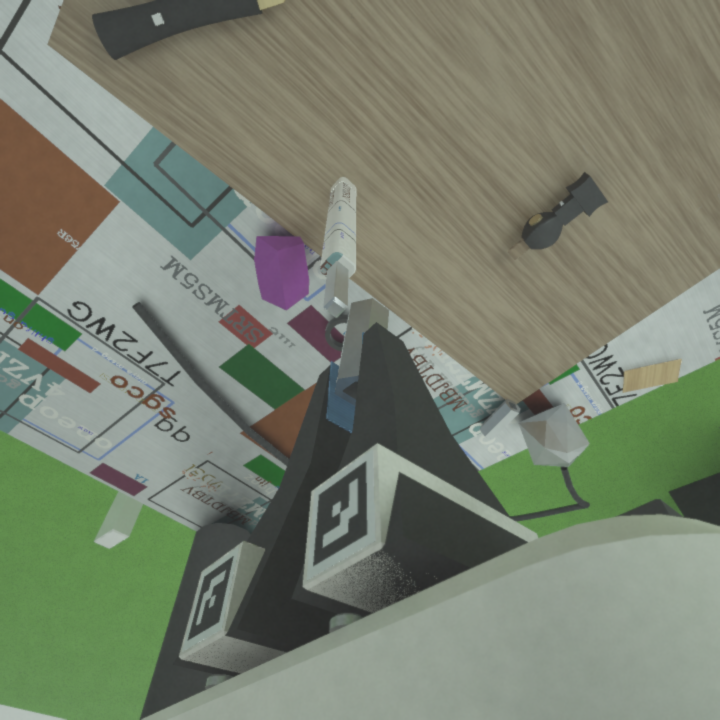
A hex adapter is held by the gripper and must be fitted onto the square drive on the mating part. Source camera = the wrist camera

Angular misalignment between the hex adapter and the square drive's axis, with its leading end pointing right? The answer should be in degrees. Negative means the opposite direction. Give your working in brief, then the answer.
Leading end at (368, 314)
10 mm back along its center line: (365, 334)
If it were straight, that would be at (368, 330)
The difference has a component of 3.2 px left
At about 3.06 px/mm, that's 3.2 / 3.06 = 1.0 mm
Its tail end leans asin(1.0 / 10) = 6° that way, so its leading end points right
Final answer: 6

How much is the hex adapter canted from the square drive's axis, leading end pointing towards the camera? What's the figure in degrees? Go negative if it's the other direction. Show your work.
Leading end at (368, 314)
10 mm back along its center line: (365, 334)
If it were straight, that would be at (368, 330)
The difference has a component of 3.8 px farther from the camera
At about 2.52 px/mm, that's 3.8 / 2.52 = 1.5 mm
Its tail end leans asin(1.5 / 10) = 9° that way, so its leading end points closer to the camera
Final answer: 9

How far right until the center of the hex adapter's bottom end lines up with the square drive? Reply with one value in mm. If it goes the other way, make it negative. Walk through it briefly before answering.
Leading end at (368, 314), square drive at (335, 308)
Gap along the axis ≈ 2.7 mm
Pushed straight on, it lands at (368, 310)
Its miss has a component of 32.8 px right
Scale that way ≈ 2.88 px/mm
Offset = 32.8 / 2.88 = 11.4 mm
Final answer: -11.4
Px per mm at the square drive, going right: 2.9
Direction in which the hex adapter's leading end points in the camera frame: [0.10, -0.72, 0.68]
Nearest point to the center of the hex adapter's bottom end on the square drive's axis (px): (335, 313)
